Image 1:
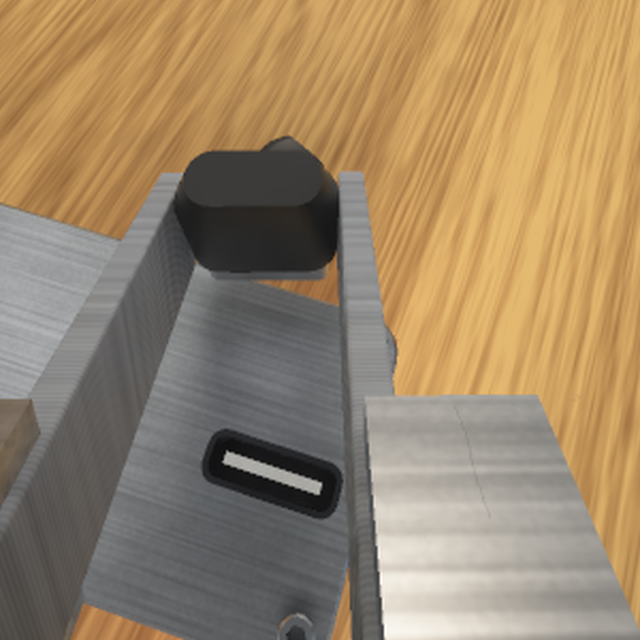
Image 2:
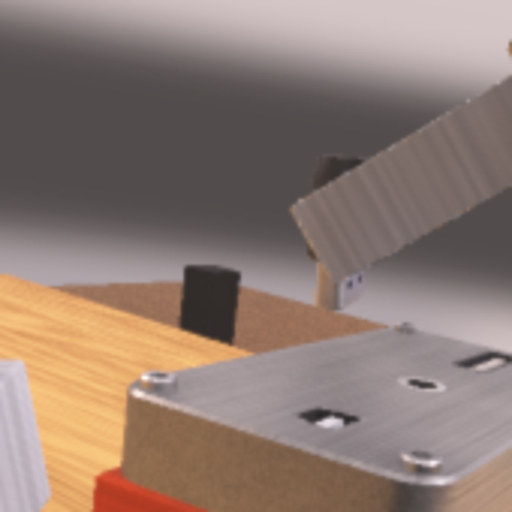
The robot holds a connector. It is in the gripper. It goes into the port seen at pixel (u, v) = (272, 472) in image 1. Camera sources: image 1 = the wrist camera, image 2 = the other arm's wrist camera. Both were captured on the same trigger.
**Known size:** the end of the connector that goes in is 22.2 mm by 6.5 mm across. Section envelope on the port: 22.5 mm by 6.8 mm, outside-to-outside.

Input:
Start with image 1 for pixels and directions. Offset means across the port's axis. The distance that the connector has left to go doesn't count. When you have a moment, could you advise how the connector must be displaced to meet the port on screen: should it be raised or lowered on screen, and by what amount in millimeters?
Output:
Lowered, 35.2 mm
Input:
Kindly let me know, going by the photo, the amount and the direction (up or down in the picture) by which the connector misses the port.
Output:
Up, 35.2 mm
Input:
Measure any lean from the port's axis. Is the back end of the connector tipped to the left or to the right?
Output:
left
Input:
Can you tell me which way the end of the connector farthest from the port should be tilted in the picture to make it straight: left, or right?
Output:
Right
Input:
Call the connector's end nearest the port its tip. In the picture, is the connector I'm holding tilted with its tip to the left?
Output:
No
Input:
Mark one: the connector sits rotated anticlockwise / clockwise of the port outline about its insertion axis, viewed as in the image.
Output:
anticlockwise
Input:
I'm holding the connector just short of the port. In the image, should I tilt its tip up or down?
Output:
Up
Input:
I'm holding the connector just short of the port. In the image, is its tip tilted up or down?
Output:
Down
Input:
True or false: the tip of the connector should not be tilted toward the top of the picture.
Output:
False
